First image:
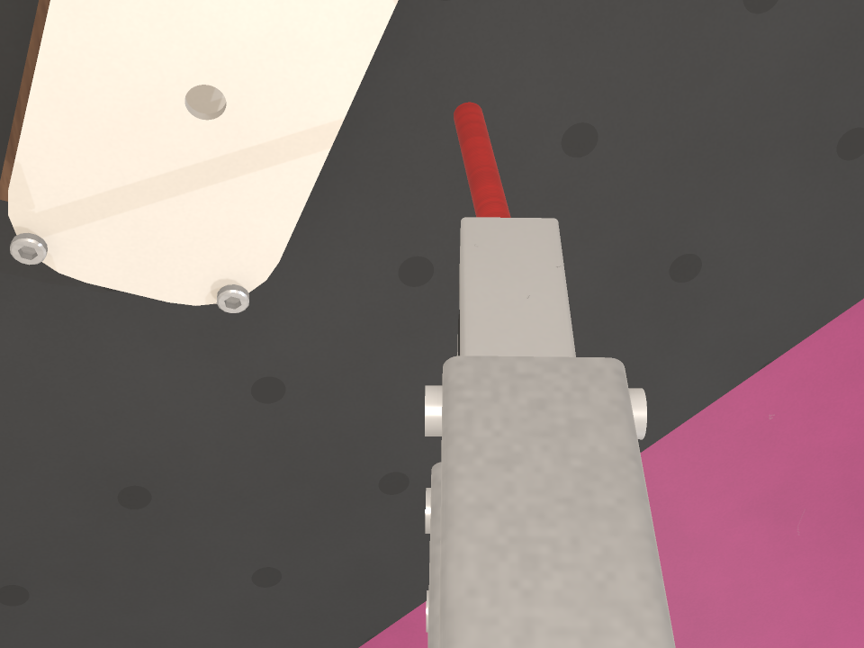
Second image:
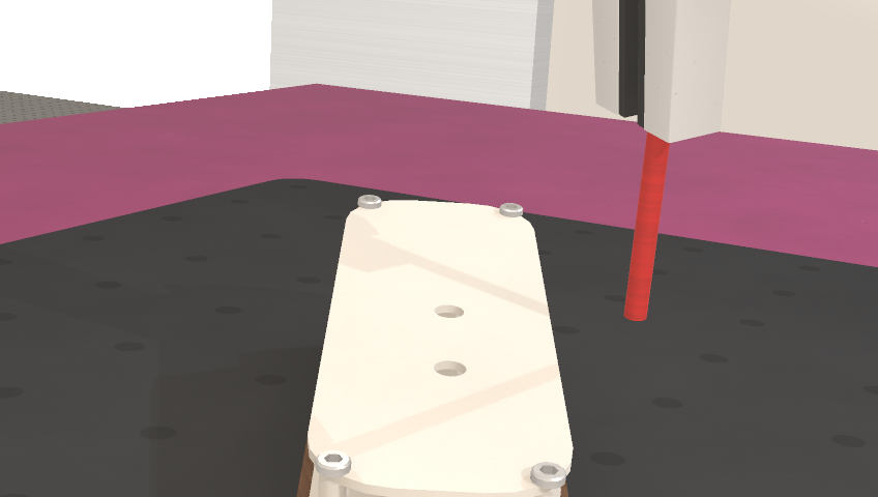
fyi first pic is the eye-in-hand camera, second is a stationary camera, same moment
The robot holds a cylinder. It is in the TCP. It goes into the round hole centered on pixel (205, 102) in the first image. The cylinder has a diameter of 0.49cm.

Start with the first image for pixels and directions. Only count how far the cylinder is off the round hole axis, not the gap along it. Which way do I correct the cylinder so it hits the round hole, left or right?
left
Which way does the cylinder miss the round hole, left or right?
right
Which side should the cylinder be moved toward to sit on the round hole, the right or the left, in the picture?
left
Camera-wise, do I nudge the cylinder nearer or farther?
nearer
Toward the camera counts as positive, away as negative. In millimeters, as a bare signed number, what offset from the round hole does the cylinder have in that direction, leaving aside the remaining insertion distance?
-1.7
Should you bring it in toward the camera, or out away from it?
In toward the camera
